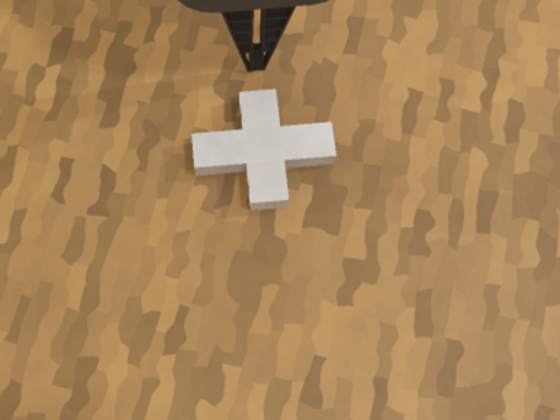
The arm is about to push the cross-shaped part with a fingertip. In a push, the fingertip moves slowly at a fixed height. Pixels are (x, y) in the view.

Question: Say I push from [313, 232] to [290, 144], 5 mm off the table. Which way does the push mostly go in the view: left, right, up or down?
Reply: up

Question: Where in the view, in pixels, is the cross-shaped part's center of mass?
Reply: [263, 148]

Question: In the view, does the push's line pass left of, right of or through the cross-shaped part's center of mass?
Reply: Right of it

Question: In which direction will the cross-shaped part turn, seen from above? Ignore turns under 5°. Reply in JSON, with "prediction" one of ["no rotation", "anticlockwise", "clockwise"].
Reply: {"prediction": "anticlockwise"}
